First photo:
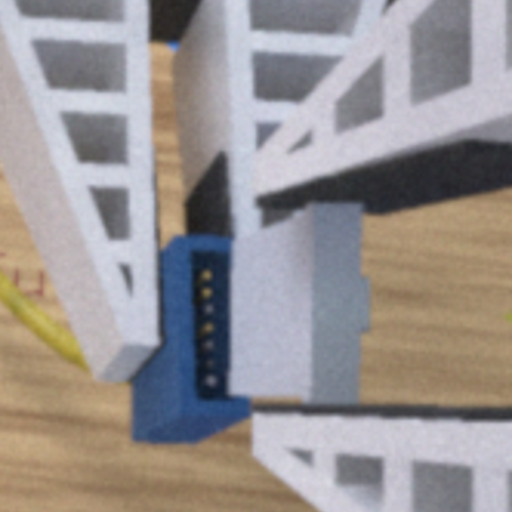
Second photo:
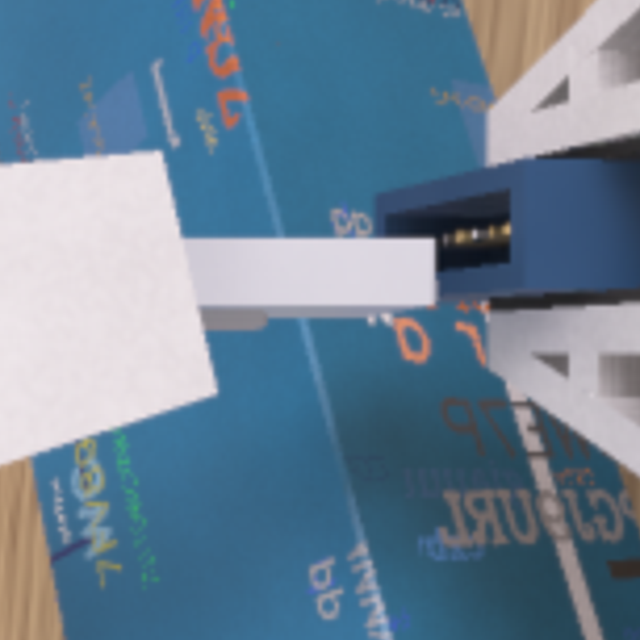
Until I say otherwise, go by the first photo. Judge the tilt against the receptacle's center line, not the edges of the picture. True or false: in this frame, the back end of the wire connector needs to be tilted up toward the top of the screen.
True
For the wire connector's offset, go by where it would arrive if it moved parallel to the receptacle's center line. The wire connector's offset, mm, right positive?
3.6 mm
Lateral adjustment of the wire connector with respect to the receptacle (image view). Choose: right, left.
Left
